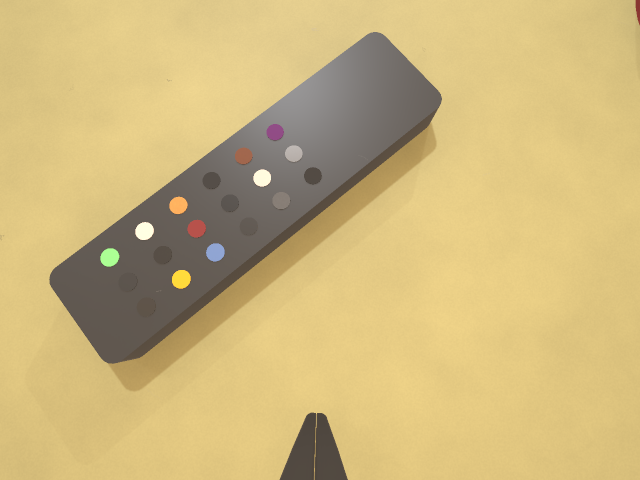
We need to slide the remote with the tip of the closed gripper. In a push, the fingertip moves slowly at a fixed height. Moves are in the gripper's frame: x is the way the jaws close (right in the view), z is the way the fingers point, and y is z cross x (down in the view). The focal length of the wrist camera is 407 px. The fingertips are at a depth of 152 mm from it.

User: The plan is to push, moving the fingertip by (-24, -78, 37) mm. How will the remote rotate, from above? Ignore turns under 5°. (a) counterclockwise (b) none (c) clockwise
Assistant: b
